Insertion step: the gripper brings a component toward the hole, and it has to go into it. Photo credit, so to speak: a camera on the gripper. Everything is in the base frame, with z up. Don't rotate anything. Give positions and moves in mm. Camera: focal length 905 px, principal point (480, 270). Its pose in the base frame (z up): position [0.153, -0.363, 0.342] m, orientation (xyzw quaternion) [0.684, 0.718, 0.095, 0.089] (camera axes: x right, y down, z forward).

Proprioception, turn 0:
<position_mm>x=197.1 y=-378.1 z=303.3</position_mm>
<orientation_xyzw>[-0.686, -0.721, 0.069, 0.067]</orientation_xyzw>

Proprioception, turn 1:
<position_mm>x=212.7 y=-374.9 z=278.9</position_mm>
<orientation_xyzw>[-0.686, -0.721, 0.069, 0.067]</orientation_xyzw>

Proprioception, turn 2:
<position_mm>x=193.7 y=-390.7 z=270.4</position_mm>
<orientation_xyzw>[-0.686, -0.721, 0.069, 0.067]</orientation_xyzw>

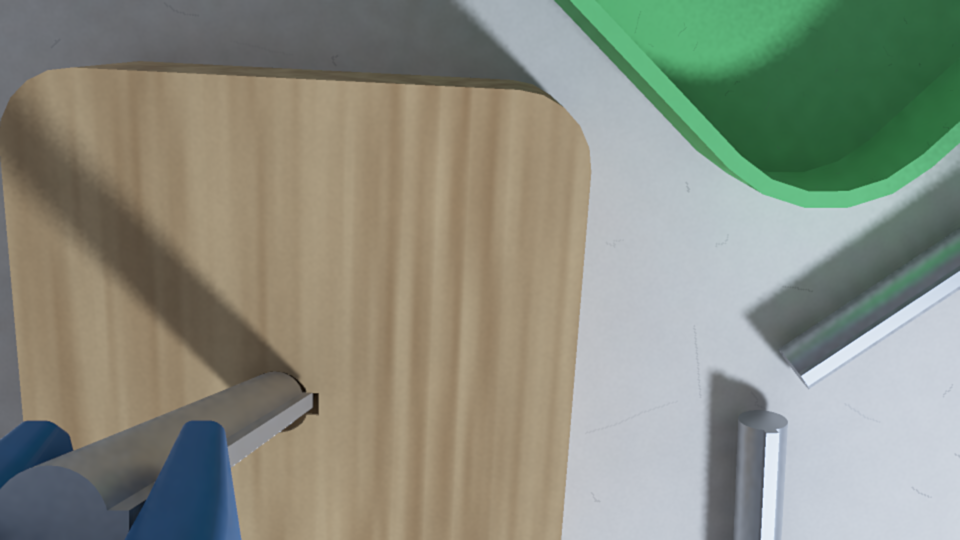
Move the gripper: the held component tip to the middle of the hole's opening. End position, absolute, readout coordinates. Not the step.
x=195.1 y=-390.9 z=268.0
